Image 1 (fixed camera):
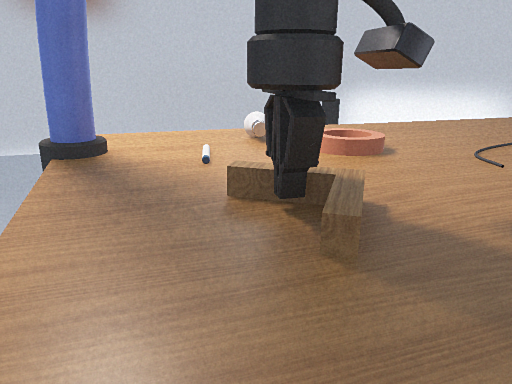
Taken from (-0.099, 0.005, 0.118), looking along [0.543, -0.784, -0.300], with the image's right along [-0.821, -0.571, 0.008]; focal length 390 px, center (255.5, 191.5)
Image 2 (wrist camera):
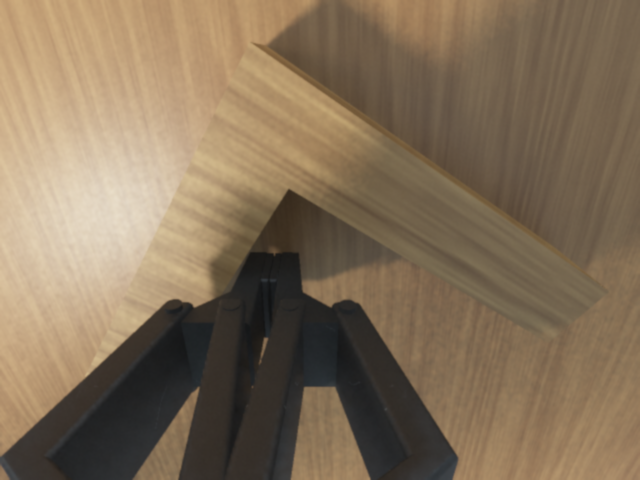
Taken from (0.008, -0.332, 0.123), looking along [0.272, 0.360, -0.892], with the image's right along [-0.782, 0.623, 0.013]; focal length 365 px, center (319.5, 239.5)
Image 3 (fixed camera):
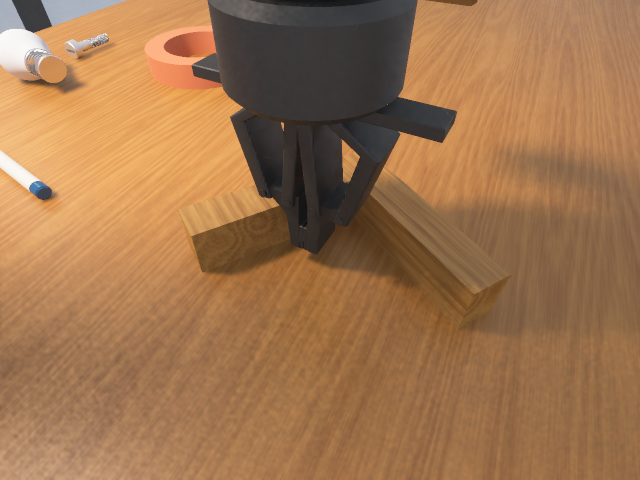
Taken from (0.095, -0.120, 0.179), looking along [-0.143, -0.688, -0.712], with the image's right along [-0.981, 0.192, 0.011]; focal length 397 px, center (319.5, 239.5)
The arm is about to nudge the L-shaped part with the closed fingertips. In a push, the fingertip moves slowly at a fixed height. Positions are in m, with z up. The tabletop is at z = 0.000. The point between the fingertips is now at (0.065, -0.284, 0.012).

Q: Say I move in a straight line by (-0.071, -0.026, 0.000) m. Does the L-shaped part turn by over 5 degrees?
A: No.

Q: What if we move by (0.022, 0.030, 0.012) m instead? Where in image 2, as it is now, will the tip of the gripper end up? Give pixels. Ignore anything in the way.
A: (283, 379)
